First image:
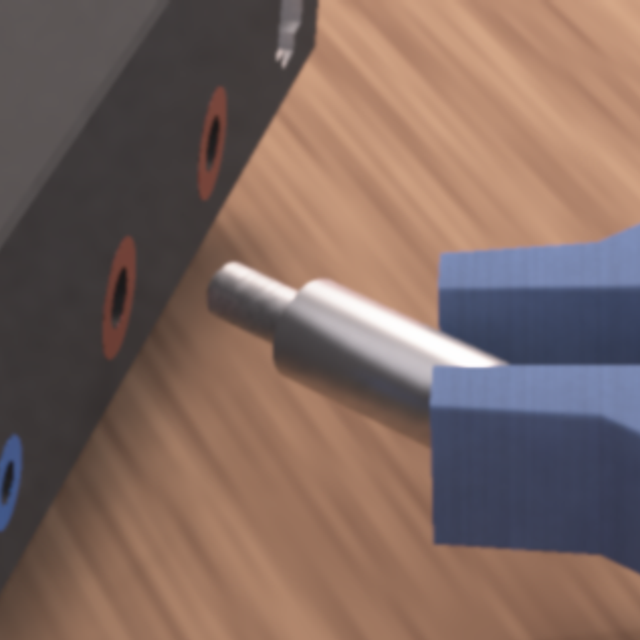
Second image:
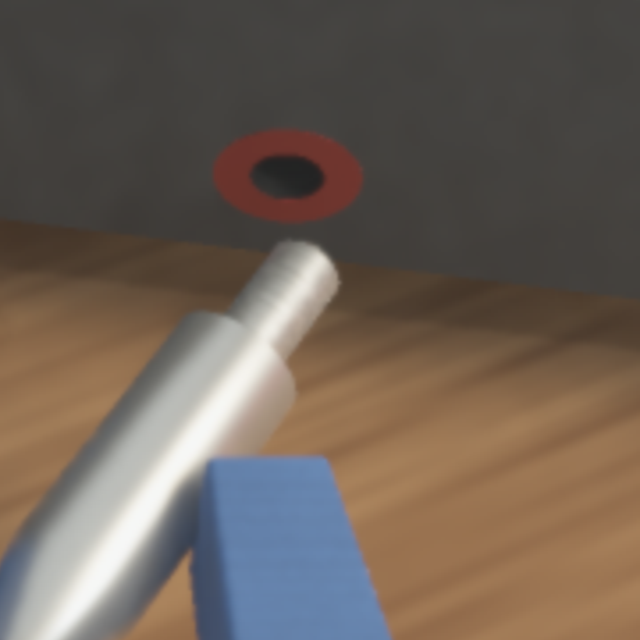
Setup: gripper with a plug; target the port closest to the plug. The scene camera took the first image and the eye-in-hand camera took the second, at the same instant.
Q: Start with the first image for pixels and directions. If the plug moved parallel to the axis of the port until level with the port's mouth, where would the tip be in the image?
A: [124, 272]
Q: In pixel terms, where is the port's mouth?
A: [119, 298]
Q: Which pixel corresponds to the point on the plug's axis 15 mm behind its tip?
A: [340, 344]
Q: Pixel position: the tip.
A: [220, 286]
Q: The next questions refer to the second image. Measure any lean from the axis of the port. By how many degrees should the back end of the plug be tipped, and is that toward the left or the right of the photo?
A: 29°, toward the right.
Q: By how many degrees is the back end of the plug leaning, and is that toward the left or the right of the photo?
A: 29°, toward the left.
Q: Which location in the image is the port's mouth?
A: [286, 177]
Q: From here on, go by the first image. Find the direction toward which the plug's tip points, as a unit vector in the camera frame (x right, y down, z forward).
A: [-0.69, -0.40, 0.60]
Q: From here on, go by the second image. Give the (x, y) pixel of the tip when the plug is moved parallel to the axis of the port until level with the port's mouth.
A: [312, 165]
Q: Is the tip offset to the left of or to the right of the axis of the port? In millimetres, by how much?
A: 2 mm right
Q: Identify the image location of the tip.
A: [311, 260]
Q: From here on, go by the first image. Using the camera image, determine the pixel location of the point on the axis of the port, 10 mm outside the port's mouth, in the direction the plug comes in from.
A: [221, 314]
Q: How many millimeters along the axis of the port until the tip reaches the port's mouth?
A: 9 mm
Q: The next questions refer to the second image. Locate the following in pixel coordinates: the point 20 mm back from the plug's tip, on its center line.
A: [168, 452]
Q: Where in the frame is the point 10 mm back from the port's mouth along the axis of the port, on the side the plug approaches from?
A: [284, 279]
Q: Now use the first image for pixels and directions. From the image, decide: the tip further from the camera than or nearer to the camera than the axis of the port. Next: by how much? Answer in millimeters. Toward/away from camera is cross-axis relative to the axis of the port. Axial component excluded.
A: 1 mm further
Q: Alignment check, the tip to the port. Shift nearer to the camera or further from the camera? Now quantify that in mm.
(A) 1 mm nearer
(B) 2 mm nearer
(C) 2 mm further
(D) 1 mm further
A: A
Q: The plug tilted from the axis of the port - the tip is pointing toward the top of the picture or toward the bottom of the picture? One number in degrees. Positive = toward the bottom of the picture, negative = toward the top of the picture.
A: -14
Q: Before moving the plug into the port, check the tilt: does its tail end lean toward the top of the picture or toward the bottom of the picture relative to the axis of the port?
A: down
